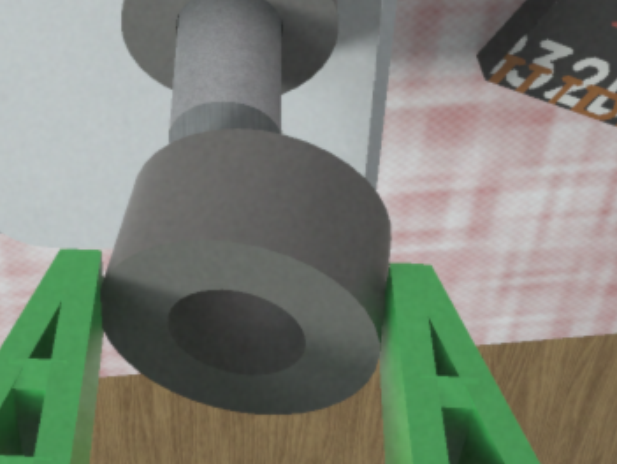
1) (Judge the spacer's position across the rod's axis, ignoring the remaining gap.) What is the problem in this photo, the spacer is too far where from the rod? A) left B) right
B
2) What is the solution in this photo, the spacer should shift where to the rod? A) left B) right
A
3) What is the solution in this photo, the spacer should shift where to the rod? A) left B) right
A
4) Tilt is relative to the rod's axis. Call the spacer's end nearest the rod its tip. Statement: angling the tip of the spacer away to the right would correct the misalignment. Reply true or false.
false
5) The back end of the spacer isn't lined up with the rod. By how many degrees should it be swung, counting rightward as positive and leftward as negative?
+9°
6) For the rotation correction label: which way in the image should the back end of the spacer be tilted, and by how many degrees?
Right, 9°
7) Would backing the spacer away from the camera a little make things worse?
No
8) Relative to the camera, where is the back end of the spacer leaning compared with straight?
Toward the camera
